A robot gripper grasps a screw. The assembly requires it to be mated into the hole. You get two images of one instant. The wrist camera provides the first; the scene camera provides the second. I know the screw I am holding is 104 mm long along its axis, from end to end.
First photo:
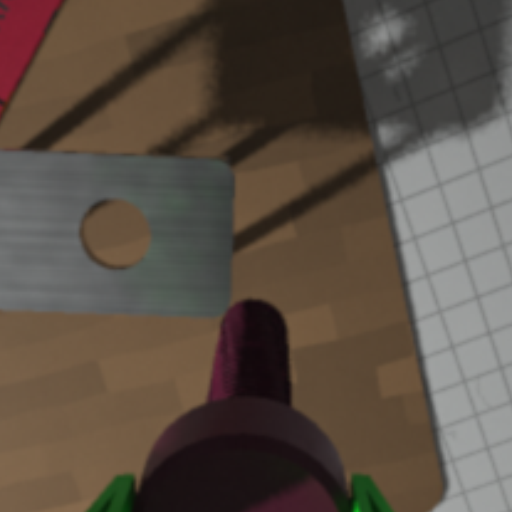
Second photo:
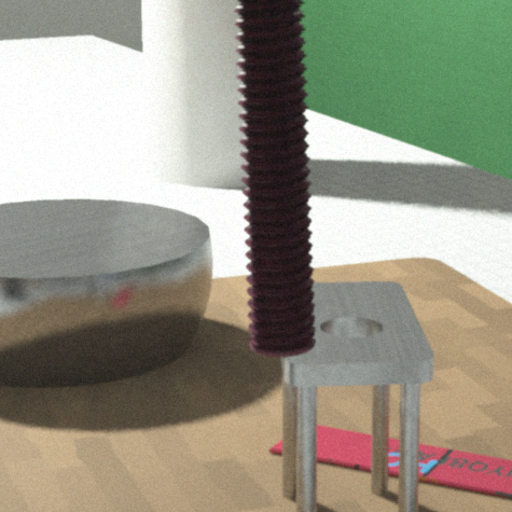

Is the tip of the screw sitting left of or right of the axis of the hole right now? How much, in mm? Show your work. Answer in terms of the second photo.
Tip at (282, 346), hole at (351, 327)
Gap along the axis ≈ 6.6 mm
Pushed straight in, it lands at (282, 373)
Its miss has a component of 68.7 px left
Scale that way ≈ 4.08 px/mm
Offset = 68.7 / 4.08 = 16.8 mm
Answer: left, 16.8 mm
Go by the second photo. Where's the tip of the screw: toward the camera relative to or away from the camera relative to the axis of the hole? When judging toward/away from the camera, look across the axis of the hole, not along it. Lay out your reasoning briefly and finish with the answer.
The second photo: tip at (282, 346), hole at (351, 327)
The first photo: tip at (253, 330), hole at (115, 234)
Let g be the gap along the axis, d the offset away from the second photo's camera, and s the offset to the right in the second photo
s ≈ -16.9 mm
In the second photo it looks -4.7 mm out along the axis: 0.95 g + 0.32 d + 0.01 s = -4.7
In the first photo it looks 37.1 mm across the axis (down is positive): -0.76 d - 0.65 s = 37.1
Solving: g = 6.8 mm, d = -34.4 mm
Answer: toward
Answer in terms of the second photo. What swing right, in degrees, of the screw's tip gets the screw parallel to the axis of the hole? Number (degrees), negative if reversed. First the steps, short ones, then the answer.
Tip at (282, 346)
50 mm back along its center line: (274, 137)
If it were straight, that would be at (282, 136)
The difference has a component of 7.8 px left
At about 4.45 px/mm, that's 7.8 / 4.45 = 1.8 mm
Its rear end leans asin(1.8 / 50) = 2° that way, so its tip points right
Answer: -2
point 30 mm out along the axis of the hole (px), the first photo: (92, 256)
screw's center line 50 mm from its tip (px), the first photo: (249, 404)
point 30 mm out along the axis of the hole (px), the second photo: (353, 213)
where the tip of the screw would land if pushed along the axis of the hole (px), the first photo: (254, 324)
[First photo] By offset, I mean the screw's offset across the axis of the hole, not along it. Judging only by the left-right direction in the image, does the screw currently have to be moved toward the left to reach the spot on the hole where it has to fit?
Yes
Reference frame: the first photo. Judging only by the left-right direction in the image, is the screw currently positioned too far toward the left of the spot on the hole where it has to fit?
No
